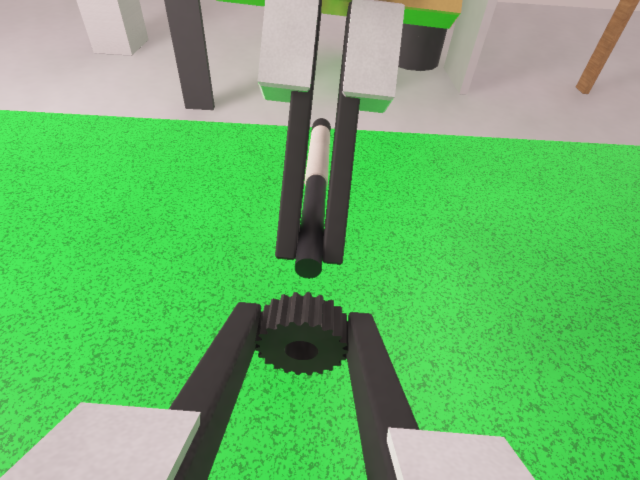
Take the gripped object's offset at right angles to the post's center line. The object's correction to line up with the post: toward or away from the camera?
Toward
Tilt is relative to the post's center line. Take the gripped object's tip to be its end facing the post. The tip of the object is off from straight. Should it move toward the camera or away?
away
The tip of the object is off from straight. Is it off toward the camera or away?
toward
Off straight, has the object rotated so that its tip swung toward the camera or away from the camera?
Toward the camera
